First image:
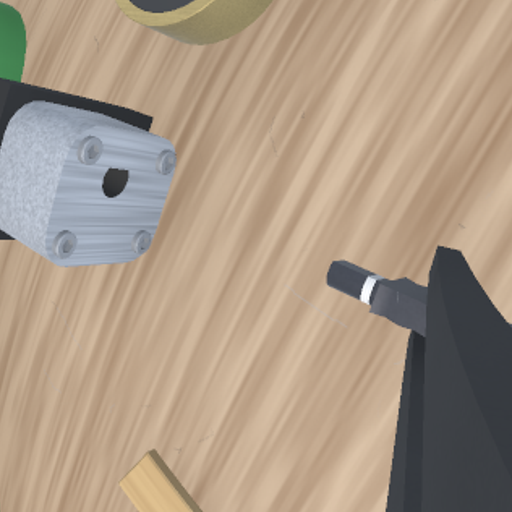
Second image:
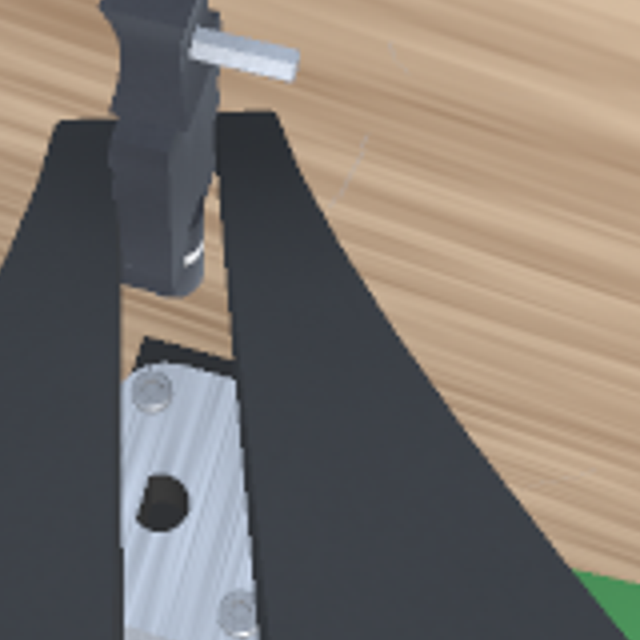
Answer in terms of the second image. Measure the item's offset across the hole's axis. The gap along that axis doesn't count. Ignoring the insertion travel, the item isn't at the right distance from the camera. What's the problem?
It's too far from the camera.

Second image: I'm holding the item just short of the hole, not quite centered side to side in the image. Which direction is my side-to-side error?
Rightward.

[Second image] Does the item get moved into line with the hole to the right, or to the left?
left

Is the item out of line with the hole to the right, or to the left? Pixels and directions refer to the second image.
right
